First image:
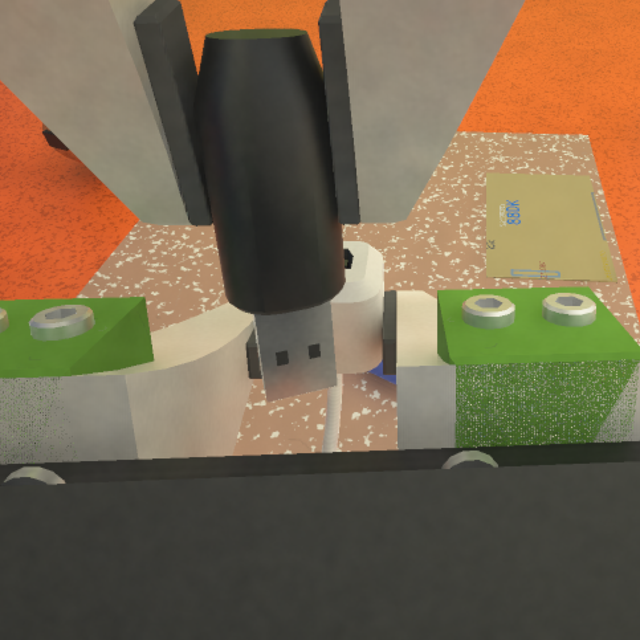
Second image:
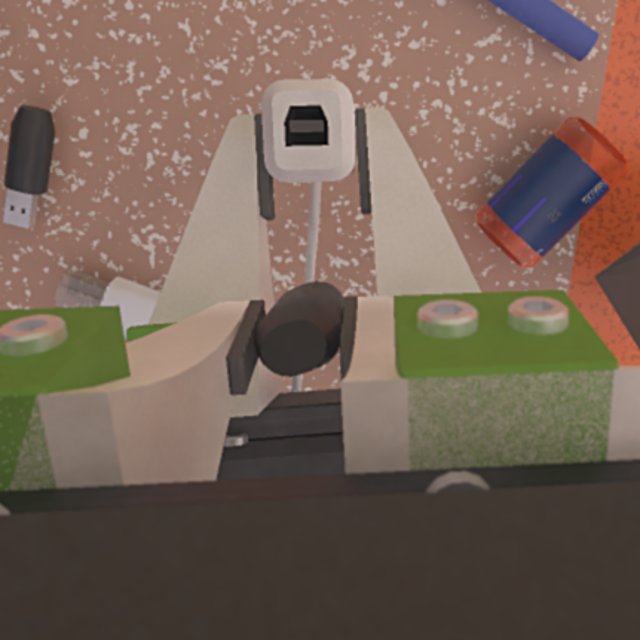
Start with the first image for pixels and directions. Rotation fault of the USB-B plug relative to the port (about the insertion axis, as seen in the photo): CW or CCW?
CCW

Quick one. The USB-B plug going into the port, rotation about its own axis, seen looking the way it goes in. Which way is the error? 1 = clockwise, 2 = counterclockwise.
2

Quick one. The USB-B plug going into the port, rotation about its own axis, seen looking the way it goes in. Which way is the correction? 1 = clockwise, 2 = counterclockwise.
1

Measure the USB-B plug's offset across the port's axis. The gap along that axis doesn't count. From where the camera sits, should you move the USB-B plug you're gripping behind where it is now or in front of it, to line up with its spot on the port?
Behind

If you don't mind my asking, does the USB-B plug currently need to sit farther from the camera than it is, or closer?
farther

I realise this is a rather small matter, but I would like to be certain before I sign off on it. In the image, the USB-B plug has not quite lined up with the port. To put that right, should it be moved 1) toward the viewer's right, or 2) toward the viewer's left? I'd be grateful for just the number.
1

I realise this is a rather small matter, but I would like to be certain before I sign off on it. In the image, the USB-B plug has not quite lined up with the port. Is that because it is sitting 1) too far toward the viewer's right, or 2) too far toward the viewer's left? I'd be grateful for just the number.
2

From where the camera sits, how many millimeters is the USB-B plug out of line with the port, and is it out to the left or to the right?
5.7 mm, to the left
